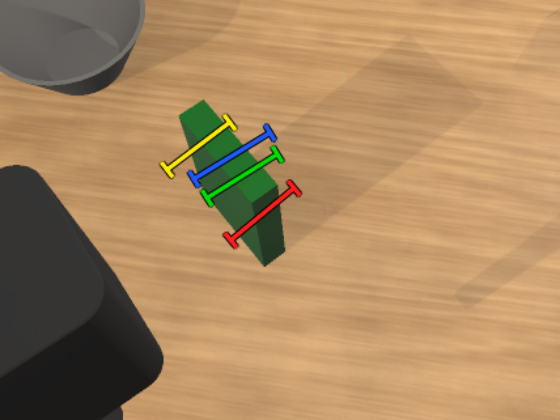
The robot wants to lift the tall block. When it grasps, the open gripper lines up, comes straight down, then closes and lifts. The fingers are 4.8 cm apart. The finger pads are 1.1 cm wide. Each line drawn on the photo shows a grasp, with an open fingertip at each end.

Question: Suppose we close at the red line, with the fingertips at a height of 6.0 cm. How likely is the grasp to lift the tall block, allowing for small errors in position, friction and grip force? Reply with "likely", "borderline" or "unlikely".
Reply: likely
